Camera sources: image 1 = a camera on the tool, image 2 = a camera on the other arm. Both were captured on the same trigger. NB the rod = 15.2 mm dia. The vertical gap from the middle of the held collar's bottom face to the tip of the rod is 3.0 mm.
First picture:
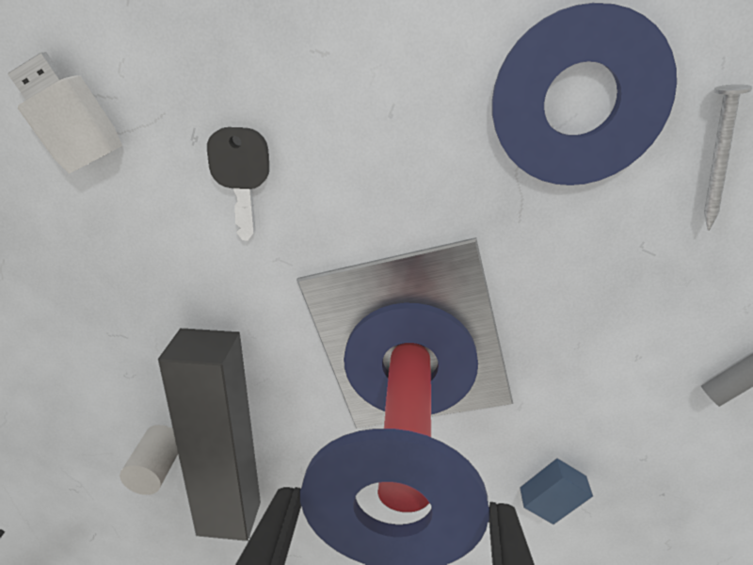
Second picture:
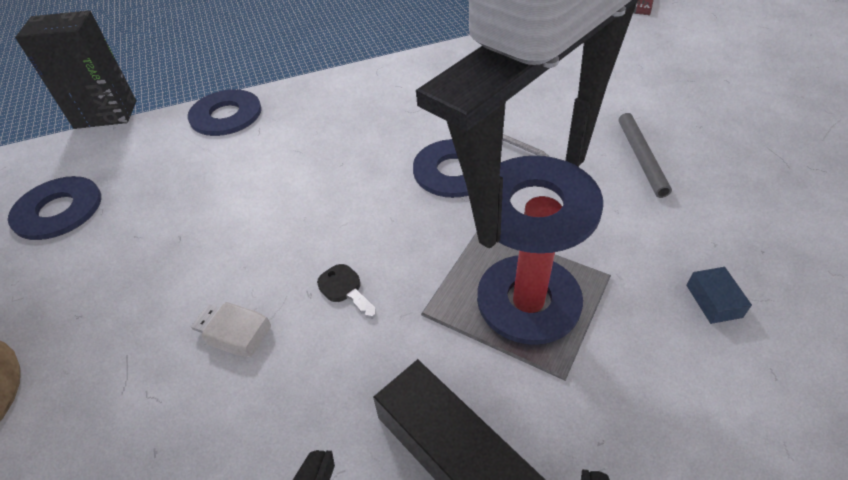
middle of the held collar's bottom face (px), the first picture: (393, 497)
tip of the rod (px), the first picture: (404, 494)
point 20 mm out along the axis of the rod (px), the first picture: (401, 561)
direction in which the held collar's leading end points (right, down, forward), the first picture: [0.13, -0.46, 0.88]
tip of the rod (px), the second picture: (544, 209)
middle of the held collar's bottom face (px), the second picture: (536, 205)
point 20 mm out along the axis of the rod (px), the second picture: (550, 171)
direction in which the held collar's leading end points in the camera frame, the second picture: [0.08, 0.65, 0.75]
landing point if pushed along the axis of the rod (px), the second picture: (535, 210)
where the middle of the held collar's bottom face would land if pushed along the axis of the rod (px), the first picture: (394, 488)
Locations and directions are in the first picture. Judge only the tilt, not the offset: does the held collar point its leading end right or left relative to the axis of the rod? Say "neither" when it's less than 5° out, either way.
neither
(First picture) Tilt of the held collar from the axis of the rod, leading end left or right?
right
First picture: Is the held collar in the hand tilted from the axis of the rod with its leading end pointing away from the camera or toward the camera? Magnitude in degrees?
1° away
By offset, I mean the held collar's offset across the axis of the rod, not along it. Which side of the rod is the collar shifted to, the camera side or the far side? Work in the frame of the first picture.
The camera side, 2 mm.
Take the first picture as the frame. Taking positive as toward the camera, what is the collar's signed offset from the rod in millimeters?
+2 mm
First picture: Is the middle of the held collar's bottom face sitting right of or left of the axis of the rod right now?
left
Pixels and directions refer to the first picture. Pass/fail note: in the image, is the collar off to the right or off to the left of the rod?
Off to the left
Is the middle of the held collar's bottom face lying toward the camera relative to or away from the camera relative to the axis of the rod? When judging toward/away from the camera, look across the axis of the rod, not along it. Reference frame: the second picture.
toward
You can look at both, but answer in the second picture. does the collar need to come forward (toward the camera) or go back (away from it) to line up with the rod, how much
back, 1 mm
